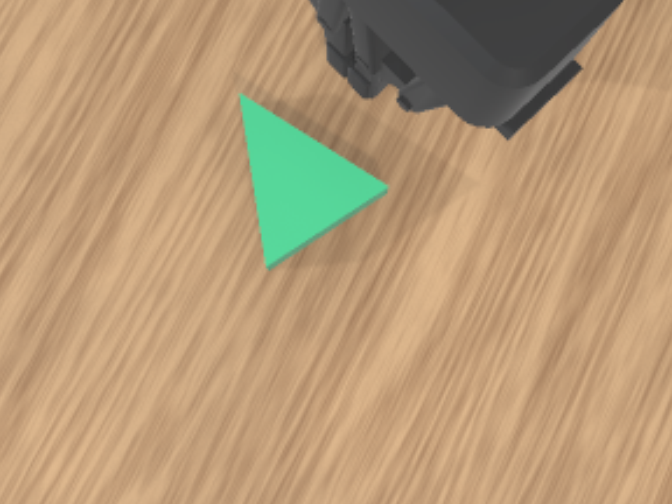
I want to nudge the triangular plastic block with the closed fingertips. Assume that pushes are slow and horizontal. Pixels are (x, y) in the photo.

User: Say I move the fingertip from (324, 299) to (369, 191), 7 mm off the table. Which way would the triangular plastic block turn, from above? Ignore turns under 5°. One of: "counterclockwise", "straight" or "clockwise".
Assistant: counterclockwise
